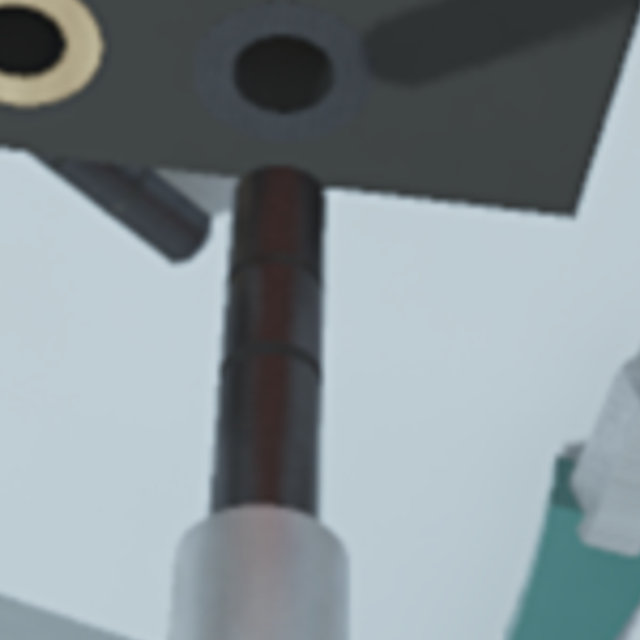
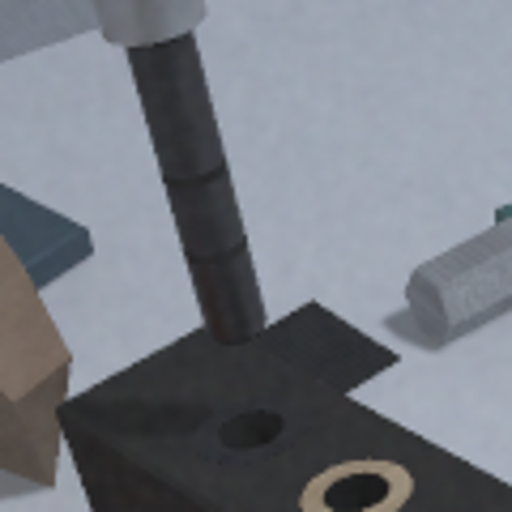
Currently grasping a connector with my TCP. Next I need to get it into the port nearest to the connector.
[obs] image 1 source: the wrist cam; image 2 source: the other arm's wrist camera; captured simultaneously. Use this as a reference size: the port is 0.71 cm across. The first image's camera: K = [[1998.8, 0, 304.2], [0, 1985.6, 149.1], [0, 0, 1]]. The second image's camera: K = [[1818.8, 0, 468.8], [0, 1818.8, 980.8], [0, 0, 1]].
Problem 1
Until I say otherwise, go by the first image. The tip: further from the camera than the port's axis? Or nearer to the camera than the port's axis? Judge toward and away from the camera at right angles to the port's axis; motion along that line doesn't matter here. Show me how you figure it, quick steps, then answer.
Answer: The first image: tip at (279, 190), port at (283, 74)
The second image: tip at (239, 333), port at (251, 430)
Let g be the gap along the axis, d the offset away from the first image's camera, and s the offset to the right in the first image
s ≈ 0.2 mm
In the first image it looks 7.7 mm out along the axis: 0.63 g + 0.77 d = 7.7
In the second image it looks 1.4 mm across the axis (right is positive): 0.84 d - 0.54 s = 1.4
Solving: g = 10.0 mm, d = 1.8 mm
Answer: further
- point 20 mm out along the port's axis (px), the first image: (273, 279)
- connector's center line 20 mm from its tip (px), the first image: (268, 422)
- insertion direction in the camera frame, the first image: [0.02, -0.66, 0.75]
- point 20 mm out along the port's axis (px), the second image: (200, 247)
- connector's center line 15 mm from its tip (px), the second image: (199, 188)
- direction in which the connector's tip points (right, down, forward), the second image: [0.15, 0.65, 0.75]
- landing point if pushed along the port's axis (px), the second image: (262, 421)
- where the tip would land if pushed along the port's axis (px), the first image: (284, 94)
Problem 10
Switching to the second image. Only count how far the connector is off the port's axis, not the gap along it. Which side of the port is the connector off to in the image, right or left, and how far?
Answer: Right, 1.4 mm
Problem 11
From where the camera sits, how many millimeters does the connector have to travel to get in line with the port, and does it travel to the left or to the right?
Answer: 1.4 mm, to the left
